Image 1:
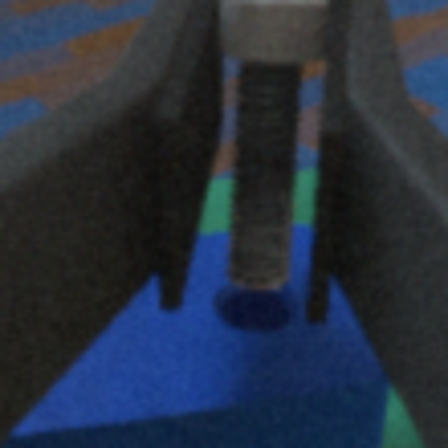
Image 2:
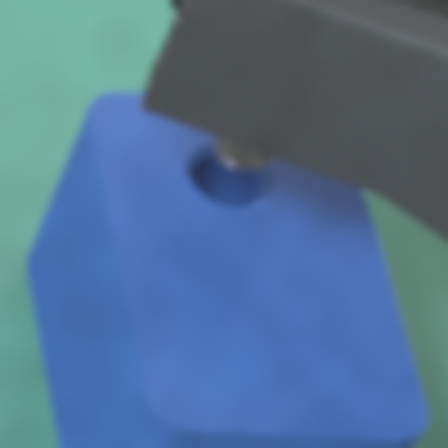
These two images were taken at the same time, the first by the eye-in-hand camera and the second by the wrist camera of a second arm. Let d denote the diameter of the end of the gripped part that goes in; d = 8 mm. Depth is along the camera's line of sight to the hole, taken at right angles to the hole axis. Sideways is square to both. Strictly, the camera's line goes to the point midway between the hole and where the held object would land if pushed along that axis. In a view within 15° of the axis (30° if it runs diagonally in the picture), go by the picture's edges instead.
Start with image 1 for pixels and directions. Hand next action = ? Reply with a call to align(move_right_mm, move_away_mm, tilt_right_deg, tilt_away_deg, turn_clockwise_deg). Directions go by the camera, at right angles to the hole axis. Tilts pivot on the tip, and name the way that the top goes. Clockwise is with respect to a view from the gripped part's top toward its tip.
align(-0.1, 0.7, -1, -16, 0)
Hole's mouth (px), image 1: (255,304)
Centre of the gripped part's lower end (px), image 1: (257,278)
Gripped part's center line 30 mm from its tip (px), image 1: (273,29)
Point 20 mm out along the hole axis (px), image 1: (261,166)
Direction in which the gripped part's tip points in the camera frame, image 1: [-0.07, 0.99, 0.14]
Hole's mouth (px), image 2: (229,175)
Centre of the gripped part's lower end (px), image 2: (249,148)
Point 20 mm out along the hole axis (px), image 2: (289,52)
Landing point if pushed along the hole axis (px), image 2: (235,176)
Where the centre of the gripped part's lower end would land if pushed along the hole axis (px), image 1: (256,308)
